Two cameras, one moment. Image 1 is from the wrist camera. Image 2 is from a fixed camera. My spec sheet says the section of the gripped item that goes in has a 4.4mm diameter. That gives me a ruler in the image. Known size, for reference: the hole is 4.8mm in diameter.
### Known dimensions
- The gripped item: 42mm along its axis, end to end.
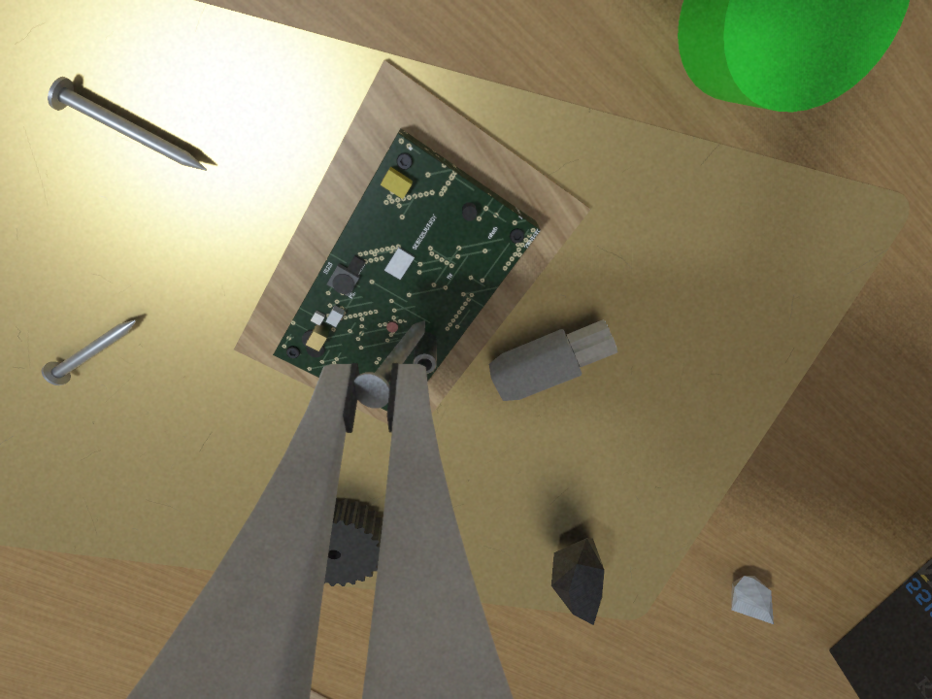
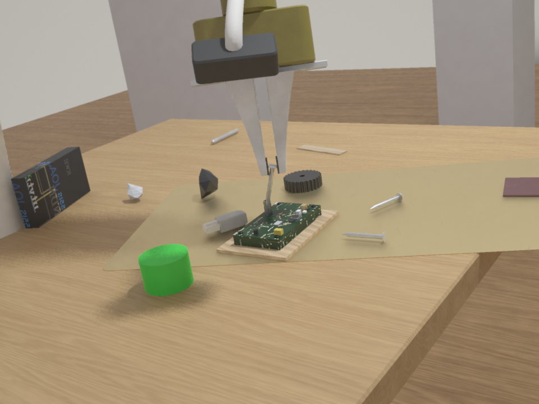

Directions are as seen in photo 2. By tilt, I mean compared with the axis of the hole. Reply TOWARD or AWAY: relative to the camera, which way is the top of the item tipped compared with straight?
TOWARD

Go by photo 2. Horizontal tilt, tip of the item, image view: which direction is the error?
Left

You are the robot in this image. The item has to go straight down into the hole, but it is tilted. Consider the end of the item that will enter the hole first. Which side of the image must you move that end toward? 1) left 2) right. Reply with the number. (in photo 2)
2

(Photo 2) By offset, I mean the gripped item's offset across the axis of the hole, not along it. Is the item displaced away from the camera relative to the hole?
No

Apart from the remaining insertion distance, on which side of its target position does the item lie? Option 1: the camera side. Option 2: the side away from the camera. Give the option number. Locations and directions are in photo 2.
1

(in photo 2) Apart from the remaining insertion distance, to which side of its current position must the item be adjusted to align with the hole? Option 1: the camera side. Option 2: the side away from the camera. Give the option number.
2
